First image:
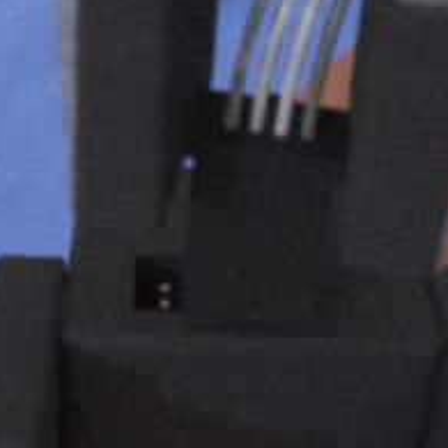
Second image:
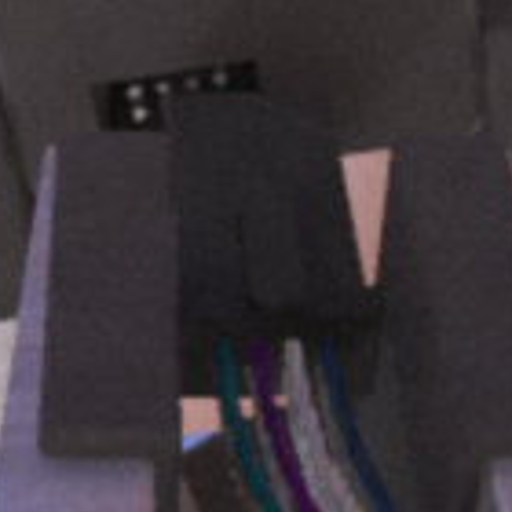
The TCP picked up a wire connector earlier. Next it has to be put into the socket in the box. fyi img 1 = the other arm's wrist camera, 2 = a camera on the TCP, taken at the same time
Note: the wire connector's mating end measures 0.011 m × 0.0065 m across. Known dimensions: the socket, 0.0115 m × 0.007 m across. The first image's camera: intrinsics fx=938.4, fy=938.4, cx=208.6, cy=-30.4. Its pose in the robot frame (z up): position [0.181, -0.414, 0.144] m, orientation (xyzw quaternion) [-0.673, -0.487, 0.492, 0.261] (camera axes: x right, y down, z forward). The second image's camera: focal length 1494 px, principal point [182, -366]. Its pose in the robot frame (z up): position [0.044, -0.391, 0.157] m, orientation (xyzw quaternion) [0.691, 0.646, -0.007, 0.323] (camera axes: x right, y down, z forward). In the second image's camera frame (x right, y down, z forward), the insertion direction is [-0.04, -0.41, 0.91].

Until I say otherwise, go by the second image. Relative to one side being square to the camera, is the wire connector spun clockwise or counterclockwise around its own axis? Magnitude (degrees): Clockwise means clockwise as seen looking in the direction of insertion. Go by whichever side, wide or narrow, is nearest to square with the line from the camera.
Clockwise, 9°
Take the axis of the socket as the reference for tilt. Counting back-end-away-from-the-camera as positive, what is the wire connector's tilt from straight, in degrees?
3 degrees
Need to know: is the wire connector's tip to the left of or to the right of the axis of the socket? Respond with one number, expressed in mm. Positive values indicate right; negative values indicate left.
4.4
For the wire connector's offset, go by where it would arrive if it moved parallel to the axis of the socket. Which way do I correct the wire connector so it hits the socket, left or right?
left
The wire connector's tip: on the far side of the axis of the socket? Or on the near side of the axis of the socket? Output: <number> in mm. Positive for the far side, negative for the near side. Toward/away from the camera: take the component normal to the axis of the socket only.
1.3
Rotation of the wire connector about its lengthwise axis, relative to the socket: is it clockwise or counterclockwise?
Clockwise
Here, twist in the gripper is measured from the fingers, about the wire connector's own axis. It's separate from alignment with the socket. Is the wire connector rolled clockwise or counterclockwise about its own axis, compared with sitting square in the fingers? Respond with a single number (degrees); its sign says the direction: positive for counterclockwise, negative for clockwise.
0
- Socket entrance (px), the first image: [199, 282]
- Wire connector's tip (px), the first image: [248, 294]
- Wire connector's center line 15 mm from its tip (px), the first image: [266, 155]
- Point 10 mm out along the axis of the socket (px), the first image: [206, 190]
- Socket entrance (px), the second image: [180, 111]
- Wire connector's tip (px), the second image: [245, 125]
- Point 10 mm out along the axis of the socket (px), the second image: [186, 222]
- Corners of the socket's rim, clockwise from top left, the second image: [88, 85], [255, 58], [269, 137], [107, 162]
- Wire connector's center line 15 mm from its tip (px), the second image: [267, 310]
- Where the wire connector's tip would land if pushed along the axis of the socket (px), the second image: [244, 121]
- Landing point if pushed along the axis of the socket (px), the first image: [248, 298]
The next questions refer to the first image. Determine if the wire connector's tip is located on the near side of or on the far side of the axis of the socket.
Near side
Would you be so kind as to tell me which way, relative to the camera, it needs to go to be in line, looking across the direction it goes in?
Away from the camera
